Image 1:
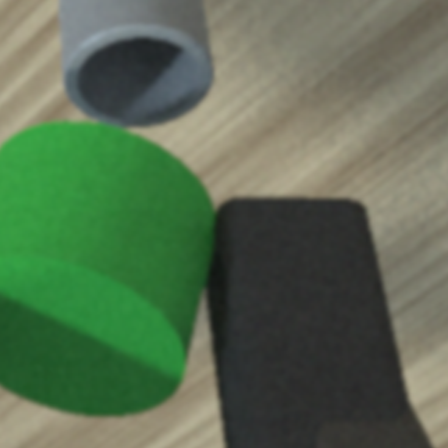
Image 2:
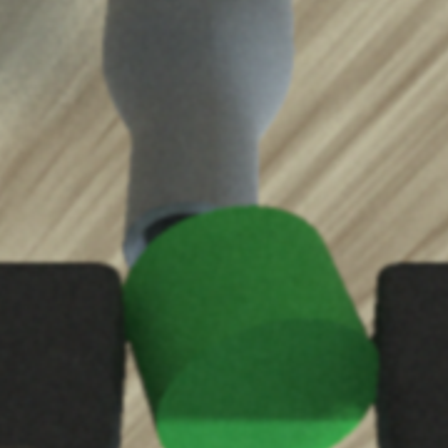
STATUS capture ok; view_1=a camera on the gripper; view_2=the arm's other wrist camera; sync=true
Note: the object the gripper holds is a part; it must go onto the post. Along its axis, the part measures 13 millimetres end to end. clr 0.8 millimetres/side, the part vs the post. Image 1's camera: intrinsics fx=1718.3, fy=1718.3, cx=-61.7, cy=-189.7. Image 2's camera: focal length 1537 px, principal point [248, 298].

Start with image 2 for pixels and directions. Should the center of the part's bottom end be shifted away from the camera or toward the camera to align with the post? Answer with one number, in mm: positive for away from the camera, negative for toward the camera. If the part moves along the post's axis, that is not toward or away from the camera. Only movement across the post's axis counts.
4.3
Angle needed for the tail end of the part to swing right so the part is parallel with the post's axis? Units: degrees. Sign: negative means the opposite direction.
-16
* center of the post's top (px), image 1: [138, 79]
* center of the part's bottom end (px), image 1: [101, 199]
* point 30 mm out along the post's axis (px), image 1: [174, 436]
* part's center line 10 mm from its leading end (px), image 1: [70, 309]
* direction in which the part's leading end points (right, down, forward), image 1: [0.29, -0.60, 0.75]
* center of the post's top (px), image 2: [190, 253]
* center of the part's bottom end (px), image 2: [224, 286]
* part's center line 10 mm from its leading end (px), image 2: [260, 377]
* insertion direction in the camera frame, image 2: [0.00, -0.71, 0.70]
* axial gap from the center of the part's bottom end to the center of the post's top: 8.1 mm
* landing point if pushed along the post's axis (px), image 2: [225, 216]
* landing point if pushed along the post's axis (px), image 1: [95, 116]
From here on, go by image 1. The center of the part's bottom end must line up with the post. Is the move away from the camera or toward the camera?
toward
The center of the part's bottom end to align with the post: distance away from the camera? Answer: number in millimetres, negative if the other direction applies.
-3.8
